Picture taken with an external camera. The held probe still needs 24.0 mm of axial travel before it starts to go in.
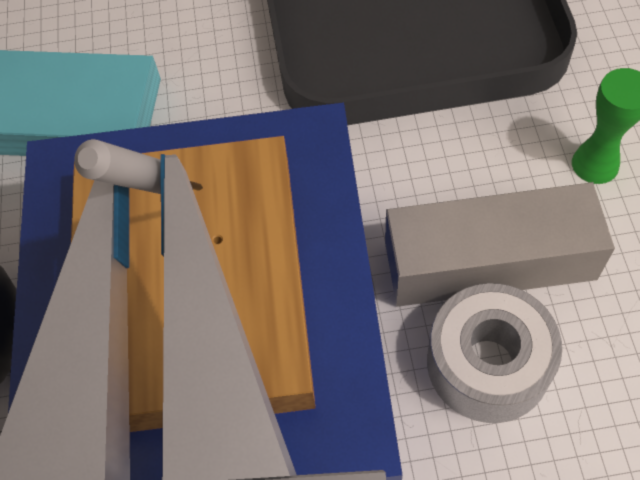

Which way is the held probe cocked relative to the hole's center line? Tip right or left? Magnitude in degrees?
Right, 18.8 degrees
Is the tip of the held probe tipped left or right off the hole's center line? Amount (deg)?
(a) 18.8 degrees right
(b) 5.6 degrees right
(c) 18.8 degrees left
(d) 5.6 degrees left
a
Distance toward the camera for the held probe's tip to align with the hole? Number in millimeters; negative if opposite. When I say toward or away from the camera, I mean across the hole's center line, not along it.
4.5
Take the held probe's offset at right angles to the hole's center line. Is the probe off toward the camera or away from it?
away
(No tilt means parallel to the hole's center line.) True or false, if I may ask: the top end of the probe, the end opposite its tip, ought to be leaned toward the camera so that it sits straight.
False
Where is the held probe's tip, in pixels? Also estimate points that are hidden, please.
(202, 188)
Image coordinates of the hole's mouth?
(217, 239)
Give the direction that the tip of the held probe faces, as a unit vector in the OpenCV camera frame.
[0.23, 0.03, 0.97]
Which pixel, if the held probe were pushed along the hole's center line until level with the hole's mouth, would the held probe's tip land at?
(215, 227)
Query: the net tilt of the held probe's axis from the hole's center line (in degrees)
28.1 degrees
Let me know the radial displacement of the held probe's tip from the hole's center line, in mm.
4.5 mm
